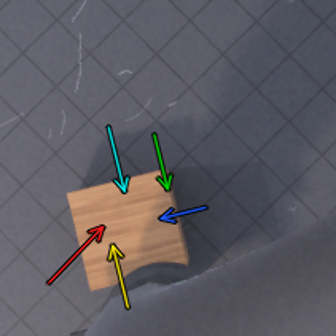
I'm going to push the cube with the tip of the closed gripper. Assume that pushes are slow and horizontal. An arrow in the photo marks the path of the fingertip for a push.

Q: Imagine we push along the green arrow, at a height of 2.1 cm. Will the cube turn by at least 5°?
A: Yes.

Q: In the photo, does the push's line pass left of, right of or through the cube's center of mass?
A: Right of it

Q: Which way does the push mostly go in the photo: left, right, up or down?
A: down

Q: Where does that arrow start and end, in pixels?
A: From (154, 134) to (167, 189)
